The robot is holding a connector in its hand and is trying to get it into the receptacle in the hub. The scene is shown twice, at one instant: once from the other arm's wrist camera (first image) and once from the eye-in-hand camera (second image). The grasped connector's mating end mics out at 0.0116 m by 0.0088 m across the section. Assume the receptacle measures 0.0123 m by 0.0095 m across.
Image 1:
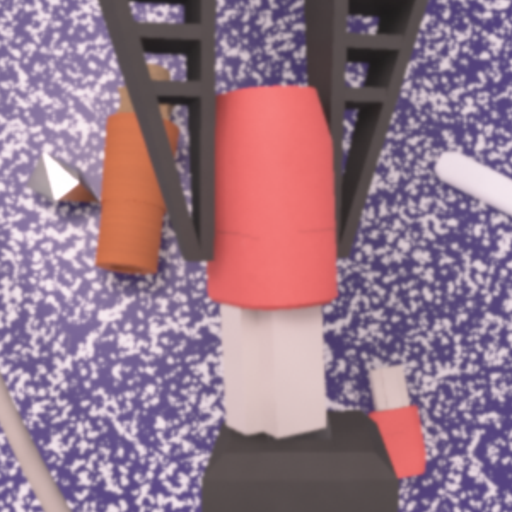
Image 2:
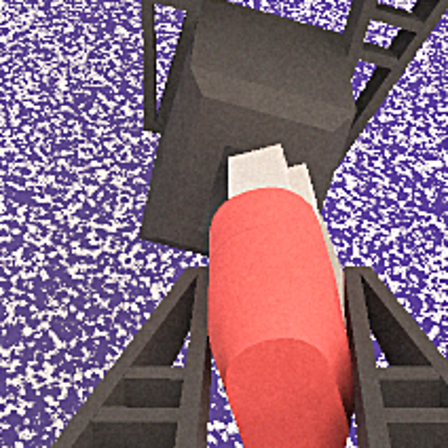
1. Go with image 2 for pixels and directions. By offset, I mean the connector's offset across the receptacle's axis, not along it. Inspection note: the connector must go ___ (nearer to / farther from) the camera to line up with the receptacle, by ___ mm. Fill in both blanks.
Farther from, 1.2 mm

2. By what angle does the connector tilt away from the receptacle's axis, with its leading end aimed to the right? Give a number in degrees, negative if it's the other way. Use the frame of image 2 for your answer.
-2

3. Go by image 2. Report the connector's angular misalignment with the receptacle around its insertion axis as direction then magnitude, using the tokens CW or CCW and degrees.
CCW 32

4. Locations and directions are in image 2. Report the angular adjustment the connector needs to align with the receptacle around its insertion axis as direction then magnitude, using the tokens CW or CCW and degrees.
CW 32

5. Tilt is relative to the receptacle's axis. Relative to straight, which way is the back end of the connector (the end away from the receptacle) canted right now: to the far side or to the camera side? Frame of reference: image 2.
Camera side

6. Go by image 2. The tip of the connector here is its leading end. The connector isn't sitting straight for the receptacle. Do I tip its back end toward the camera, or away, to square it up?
Away

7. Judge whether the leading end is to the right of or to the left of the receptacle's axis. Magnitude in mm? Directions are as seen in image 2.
right, 3.2 mm

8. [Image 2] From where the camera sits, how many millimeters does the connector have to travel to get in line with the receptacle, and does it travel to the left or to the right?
3.2 mm, to the left
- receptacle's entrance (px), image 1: x=300, y=426
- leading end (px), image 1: x=276, y=423
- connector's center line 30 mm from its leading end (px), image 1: x=265, y=171
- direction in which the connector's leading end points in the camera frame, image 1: [0.04, 0.99, 0.13]
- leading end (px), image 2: x=266, y=191
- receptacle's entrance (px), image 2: x=240, y=195
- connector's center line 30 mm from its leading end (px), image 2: x=281, y=343
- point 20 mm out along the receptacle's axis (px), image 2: x=236, y=293
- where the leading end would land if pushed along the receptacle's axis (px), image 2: x=266, y=188
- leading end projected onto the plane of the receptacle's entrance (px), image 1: x=276, y=430

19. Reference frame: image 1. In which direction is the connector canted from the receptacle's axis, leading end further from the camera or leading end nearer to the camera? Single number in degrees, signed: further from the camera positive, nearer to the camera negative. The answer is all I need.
+3

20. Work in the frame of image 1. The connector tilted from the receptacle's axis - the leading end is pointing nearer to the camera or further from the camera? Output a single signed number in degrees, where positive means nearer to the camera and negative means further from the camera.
-3
